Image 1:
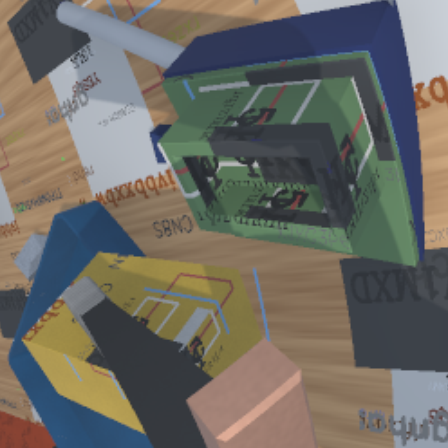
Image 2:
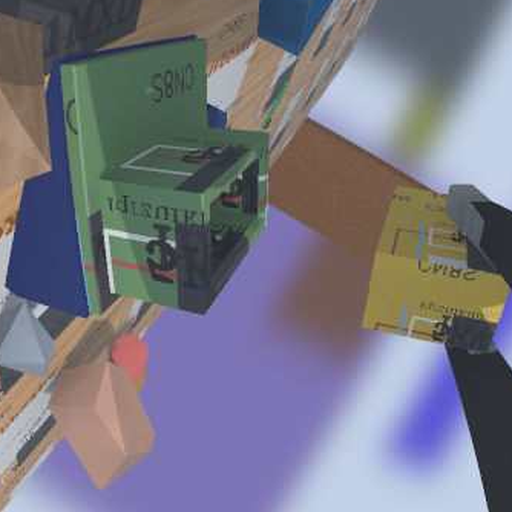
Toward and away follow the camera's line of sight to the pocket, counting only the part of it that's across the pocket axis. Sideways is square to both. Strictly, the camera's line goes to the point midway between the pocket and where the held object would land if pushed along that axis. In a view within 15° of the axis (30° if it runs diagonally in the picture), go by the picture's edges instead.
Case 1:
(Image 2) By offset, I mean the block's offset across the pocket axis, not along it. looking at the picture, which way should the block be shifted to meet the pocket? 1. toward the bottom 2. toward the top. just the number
2
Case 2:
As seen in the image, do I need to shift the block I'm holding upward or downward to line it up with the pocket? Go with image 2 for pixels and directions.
upward
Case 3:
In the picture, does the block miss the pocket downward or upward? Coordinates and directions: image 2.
It misses downward in the picture.
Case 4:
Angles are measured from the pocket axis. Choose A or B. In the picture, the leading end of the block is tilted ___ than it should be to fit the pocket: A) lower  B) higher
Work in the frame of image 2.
B
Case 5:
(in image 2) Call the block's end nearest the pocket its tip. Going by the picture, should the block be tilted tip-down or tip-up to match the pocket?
tip-down
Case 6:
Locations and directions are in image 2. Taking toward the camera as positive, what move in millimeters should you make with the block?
-1.6 mm
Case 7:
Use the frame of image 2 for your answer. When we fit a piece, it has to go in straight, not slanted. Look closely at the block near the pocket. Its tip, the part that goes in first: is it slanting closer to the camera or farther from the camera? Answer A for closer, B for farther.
B
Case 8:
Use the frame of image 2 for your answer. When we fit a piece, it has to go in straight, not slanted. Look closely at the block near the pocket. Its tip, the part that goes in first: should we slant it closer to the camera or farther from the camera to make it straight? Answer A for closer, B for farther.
A
